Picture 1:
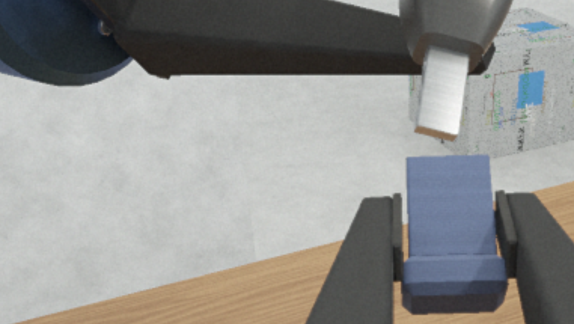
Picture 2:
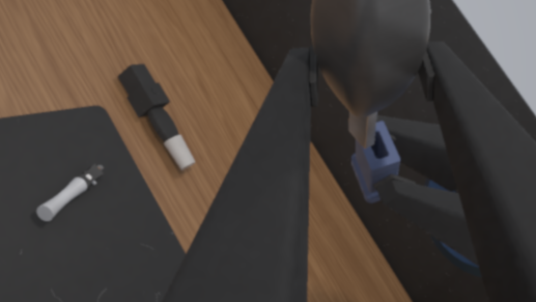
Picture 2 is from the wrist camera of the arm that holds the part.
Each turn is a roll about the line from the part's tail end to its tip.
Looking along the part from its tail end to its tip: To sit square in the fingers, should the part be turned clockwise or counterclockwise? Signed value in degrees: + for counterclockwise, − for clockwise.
-31
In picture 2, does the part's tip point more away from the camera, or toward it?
away
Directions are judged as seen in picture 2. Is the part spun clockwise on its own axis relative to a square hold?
no
